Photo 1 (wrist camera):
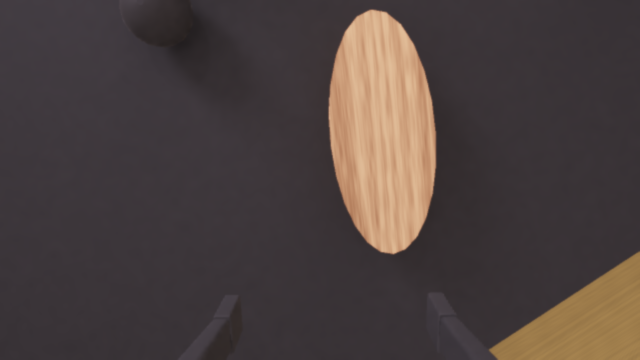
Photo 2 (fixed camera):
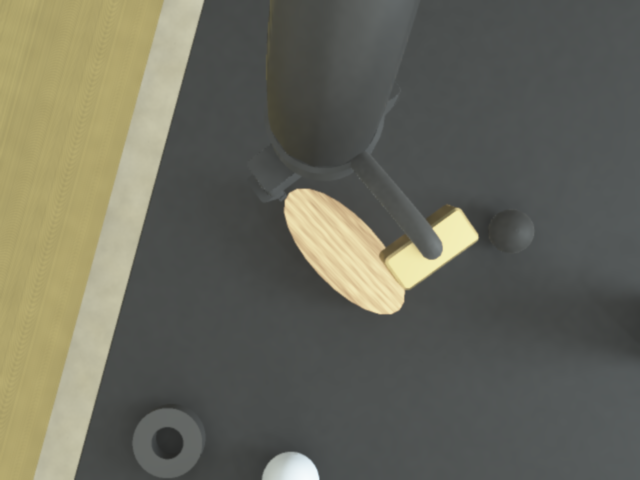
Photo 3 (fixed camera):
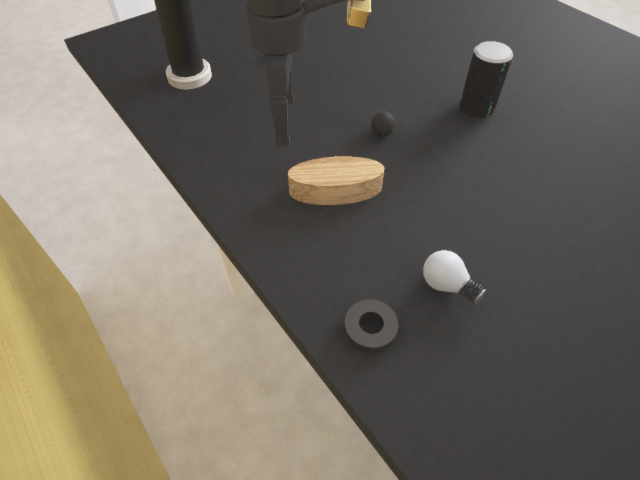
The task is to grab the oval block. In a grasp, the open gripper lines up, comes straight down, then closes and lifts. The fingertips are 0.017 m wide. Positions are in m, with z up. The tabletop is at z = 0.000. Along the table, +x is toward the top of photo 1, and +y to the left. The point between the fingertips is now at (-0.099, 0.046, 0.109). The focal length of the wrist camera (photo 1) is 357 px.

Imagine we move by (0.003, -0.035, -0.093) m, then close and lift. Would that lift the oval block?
No.
